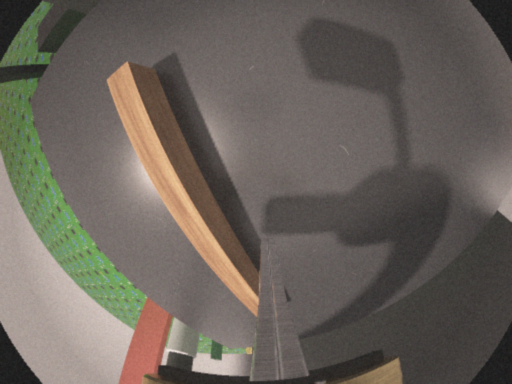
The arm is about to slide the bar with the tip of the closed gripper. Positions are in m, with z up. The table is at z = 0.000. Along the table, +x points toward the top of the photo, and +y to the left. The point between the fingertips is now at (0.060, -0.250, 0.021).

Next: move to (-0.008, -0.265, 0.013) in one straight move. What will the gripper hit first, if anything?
Nothing
